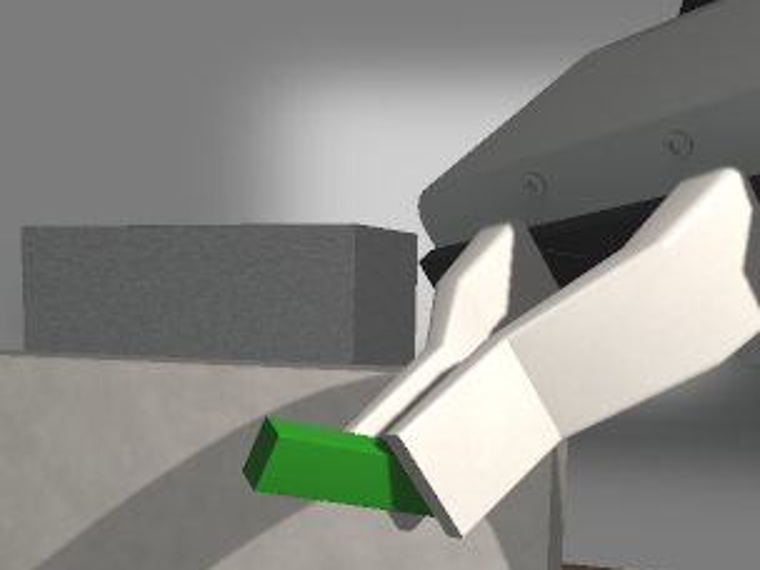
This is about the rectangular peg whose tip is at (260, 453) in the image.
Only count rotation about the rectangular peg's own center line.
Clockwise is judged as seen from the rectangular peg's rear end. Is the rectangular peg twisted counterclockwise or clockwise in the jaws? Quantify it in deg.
counterclockwise, 31°
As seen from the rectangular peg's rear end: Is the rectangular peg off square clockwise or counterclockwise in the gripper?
counterclockwise
